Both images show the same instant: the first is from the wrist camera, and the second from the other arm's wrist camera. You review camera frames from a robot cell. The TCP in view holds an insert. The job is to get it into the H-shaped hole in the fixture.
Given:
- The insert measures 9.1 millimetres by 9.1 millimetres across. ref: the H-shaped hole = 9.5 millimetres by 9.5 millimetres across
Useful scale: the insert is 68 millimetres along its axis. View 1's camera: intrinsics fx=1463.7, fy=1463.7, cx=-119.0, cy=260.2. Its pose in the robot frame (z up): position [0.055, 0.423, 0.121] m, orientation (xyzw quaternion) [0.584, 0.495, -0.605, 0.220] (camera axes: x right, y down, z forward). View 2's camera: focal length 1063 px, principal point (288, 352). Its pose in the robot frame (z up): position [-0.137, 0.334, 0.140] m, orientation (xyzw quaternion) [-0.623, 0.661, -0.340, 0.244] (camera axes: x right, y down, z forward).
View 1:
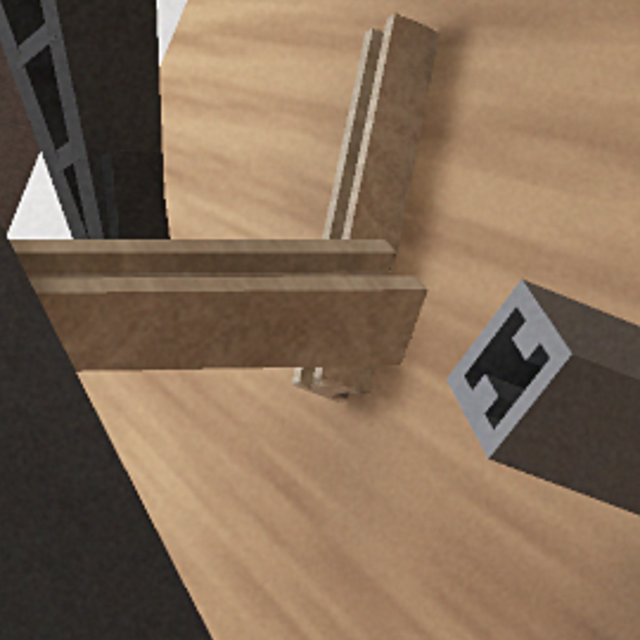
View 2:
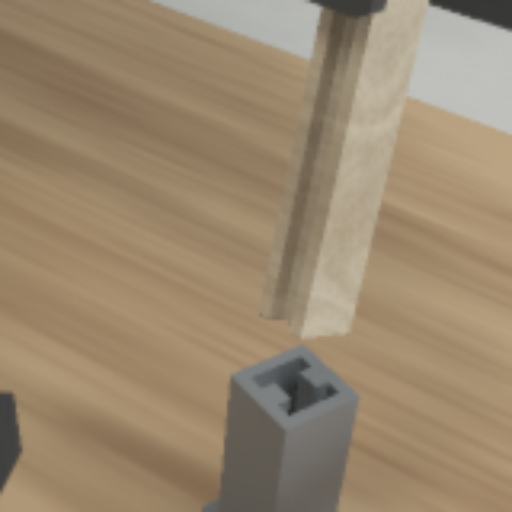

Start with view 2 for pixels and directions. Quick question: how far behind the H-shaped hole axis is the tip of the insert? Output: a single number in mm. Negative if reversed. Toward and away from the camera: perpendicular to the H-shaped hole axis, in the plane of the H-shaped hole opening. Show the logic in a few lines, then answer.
View 2: leading end at (303, 325), H-shaped hole at (295, 385)
View 1: leading end at (395, 301), H-shaped hole at (505, 367)
Let g be the gap along the axis, d the offset away from view 2's camera, and s the offset to the right in view 2
s ≈ 0.0 mm
In view 2 it looks 8.4 mm out along the axis: 0.74 g + 0.67 d = 8.4
In view 1 it looks 11.8 mm out along the axis: 0.84 g - 0.21 d + 0.5 s = 11.8
Solving: g = 13.5 mm, d = -2.3 mm
Final answer: -2.3
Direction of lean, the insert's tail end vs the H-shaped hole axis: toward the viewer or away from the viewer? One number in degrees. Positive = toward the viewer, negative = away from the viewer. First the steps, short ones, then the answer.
If it were straight, the insert would be seen about 51° from end-on
It's seen about 71° from end-on
Its tail end leans 71 - 51 = 20° away from the viewer, so its leading end points toward the viewer
Final answer: -20
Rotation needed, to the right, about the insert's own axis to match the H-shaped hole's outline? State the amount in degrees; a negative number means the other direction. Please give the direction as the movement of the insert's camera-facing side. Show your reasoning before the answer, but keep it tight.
Across its leading end, its midline runs from (282, 313) to (324, 338)
Matched to the H-shaped hole, that would run from (282, 313) to (324, 338)
So it's rolled about 0°
Final answer: 0
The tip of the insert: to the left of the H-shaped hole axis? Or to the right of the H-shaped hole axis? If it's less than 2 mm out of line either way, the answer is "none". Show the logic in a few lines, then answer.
Leading end at (303, 325), H-shaped hole at (295, 385)
Gap along the axis ≈ 13.4 mm
Pushed straight in, it lands at (293, 395)
Its miss has a component of 0.3 px to the left
Scale that way ≈ 6.76 px/mm
Offset = 0.3 / 6.76 = 0.0 mm
Final answer: none
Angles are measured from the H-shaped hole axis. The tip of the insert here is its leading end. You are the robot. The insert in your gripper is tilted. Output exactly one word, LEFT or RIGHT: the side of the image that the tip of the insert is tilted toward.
LEFT
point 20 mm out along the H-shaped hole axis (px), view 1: (334, 301)
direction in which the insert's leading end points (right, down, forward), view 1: [0.98, 0.00, 0.19]
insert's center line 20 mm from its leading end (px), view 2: (334, 185)
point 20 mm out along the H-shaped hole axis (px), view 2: (310, 277)
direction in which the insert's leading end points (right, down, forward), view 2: [-0.20, 0.91, 0.35]
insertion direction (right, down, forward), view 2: [-0.10, 0.75, 0.65]
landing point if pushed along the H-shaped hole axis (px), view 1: (509, 345)
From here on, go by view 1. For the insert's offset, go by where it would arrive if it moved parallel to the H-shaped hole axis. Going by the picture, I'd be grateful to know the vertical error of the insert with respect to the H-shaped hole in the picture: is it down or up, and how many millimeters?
Up, 2.2 mm
